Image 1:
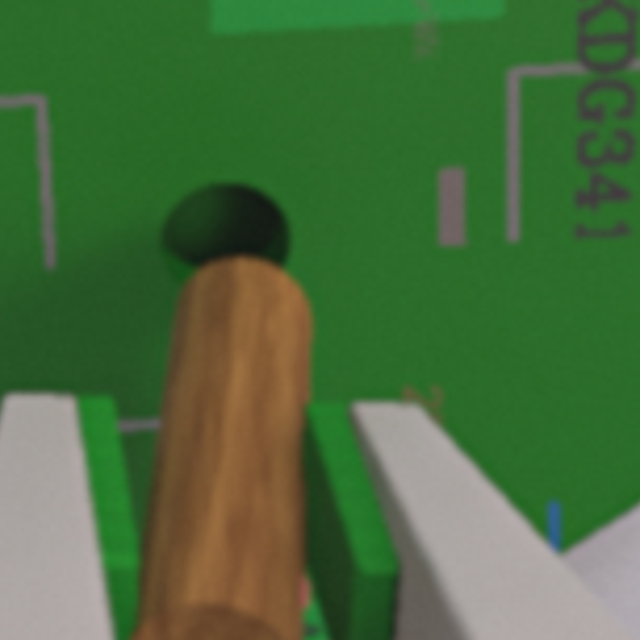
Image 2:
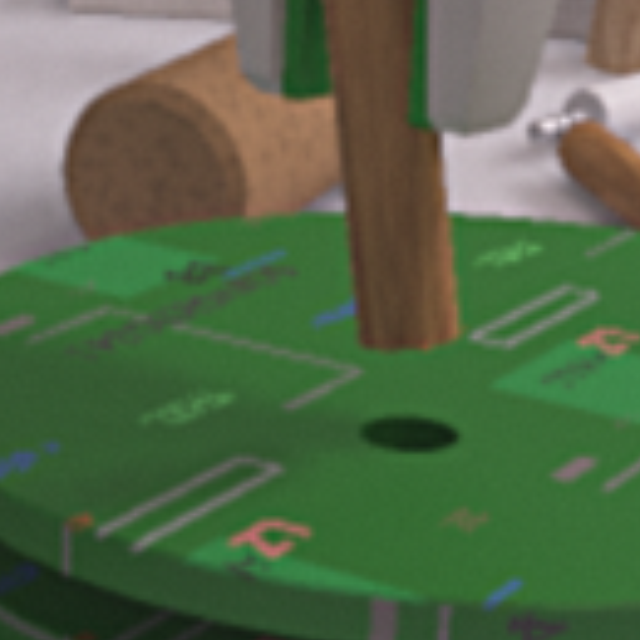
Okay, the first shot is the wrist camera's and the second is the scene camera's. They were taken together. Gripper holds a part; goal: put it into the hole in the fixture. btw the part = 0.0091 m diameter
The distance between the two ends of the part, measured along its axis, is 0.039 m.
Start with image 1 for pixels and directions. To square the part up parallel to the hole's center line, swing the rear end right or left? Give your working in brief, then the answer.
Leading end at (242, 319)
30 mm back along its center line: (220, 579)
If it were straight, that would be at (314, 582)
The difference has a component of 89.4 px left
At about 18.14 px/mm, that's 89.4 / 18.14 = 4.9 mm
Its rear end leans asin(4.9 / 30) = 9° that way, so its leading end points right
Answer: right
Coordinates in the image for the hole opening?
(225, 241)
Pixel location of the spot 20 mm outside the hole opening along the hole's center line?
(264, 384)
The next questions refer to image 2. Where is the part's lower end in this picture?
(408, 338)
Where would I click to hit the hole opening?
(409, 434)
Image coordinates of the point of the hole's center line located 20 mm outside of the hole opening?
(421, 221)
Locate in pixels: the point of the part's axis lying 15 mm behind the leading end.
(392, 170)
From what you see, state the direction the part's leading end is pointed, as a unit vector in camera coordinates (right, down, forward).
[0.09, 0.92, 0.37]
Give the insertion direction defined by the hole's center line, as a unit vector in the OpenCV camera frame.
[-0.05, 0.89, 0.46]
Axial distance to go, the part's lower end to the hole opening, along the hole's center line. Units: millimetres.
9.5 mm
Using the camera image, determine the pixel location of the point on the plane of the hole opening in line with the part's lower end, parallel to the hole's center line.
(403, 437)
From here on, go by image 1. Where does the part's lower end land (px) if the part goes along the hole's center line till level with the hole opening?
(225, 255)
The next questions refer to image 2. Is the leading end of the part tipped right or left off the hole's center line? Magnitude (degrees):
8° right
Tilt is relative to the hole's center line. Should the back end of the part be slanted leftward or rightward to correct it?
It should be slanted rightward.
